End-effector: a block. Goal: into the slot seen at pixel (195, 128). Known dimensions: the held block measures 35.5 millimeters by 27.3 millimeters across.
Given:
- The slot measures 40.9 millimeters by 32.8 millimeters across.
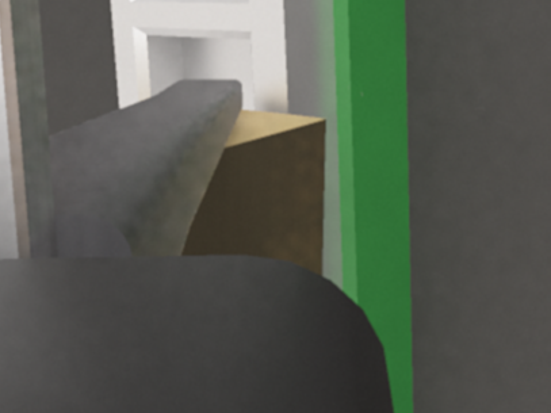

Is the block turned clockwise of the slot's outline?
Yes.
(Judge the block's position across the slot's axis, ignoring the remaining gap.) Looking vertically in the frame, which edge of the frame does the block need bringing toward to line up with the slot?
The top edge
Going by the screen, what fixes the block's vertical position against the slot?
Bring it higher
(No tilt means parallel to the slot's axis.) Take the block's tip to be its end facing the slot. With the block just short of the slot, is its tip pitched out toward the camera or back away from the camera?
Back away from the camera
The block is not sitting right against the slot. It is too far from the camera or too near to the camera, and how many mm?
Too near to the camera, by 21.0 mm.
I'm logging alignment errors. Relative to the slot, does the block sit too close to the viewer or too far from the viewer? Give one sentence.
It sits too close to the viewer.
